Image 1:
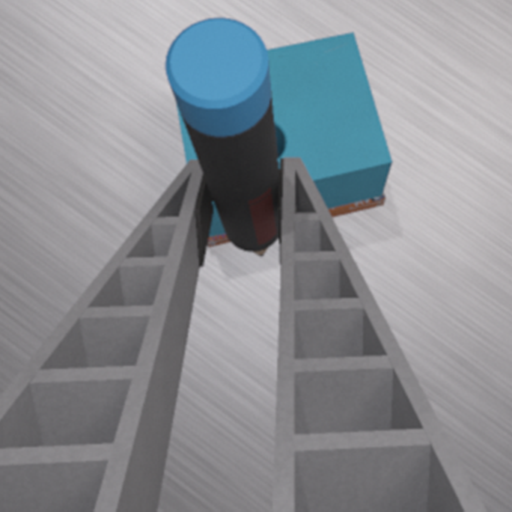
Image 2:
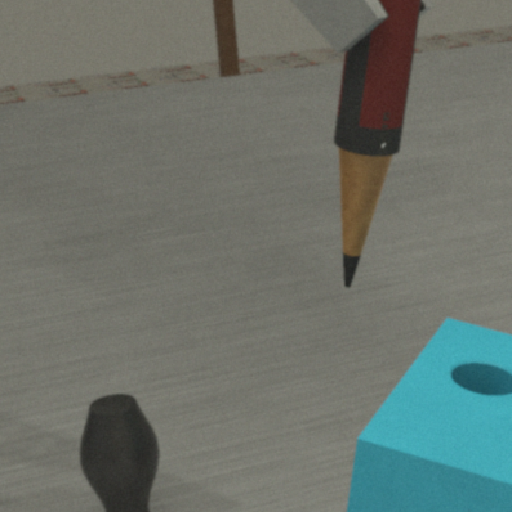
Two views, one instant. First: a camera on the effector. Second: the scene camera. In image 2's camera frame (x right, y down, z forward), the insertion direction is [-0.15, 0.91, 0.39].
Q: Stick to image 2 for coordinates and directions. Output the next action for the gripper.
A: Shift the held marker 37.6 mm right and 17.4 mm closer to the camera. Then push it straight in.
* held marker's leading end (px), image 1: (261, 254)
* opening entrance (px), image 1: (261, 142)
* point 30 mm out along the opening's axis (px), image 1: (257, 108)
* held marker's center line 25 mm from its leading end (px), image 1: (256, 234)
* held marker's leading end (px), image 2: (347, 286)
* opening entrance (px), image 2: (485, 377)
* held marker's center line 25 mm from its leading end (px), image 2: (359, 195)
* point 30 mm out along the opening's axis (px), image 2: (506, 266)
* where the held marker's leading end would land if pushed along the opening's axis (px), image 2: (342, 322)
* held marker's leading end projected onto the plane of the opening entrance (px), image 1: (262, 261)
